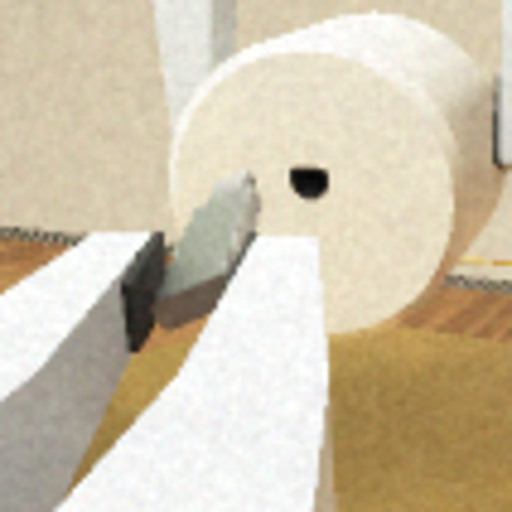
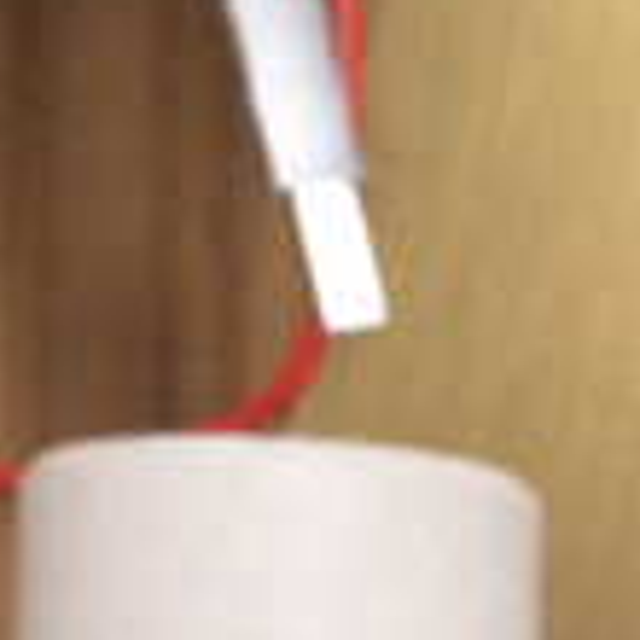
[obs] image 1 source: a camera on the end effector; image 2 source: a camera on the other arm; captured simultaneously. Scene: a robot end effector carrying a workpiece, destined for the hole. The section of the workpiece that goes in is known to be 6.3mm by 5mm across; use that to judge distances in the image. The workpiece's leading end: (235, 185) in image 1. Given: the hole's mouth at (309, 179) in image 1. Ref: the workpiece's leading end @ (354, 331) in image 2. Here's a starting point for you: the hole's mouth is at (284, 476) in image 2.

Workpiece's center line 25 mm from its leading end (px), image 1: (219, 230)
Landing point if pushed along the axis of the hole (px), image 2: (351, 474)
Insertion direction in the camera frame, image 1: [0.18, -0.31, 0.93]
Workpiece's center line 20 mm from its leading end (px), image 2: (305, 137)
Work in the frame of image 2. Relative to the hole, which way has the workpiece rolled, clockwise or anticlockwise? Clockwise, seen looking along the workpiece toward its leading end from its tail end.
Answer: Anticlockwise
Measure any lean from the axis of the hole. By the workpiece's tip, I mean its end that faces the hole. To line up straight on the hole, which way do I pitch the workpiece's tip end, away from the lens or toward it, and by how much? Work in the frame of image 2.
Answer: Away from the lens, 5°
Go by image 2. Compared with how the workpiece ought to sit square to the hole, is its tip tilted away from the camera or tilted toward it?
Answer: Toward it
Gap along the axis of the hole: 14 mm
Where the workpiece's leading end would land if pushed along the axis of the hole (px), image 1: (266, 167)
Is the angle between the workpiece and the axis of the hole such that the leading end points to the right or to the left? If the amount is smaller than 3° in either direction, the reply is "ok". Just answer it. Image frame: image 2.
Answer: Right
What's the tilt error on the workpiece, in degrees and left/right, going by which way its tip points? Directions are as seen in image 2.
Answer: 15° right
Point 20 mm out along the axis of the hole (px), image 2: (287, 276)
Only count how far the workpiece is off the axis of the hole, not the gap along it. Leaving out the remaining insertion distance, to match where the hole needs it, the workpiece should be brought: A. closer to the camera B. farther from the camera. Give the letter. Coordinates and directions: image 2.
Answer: B
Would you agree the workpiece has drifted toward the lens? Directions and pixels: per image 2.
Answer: Yes
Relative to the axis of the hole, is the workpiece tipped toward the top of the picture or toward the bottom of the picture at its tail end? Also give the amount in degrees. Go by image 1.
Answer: 2° down
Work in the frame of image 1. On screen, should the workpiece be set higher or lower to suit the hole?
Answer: lower
